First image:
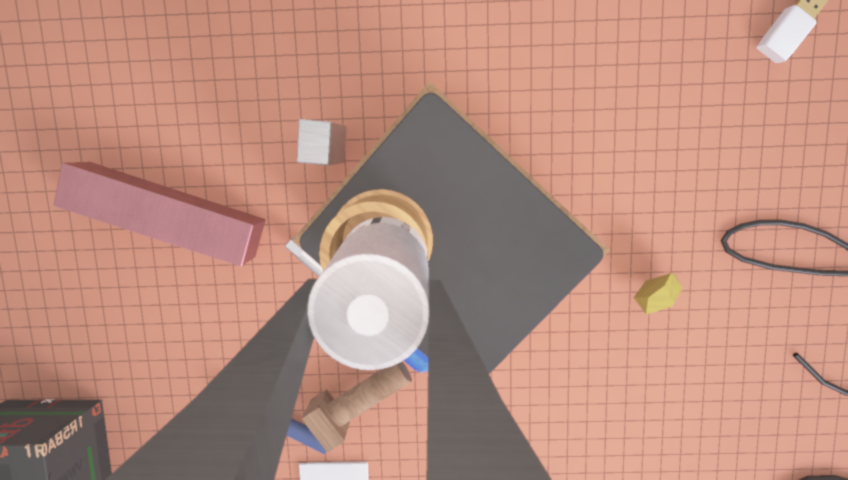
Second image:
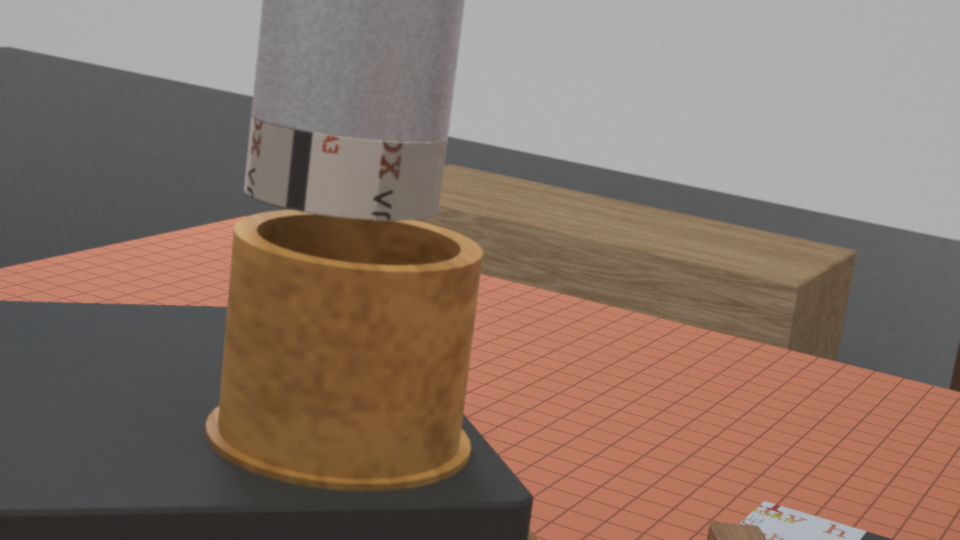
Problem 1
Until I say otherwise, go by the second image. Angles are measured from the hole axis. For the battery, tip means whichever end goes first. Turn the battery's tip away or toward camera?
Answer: away
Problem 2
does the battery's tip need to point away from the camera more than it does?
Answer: yes
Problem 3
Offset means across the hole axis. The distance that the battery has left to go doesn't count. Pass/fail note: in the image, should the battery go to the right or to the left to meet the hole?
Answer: To the right
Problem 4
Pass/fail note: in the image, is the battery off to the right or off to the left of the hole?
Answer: Off to the left
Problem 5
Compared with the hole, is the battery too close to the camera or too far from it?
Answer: Too far
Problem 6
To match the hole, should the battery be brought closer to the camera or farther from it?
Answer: Closer
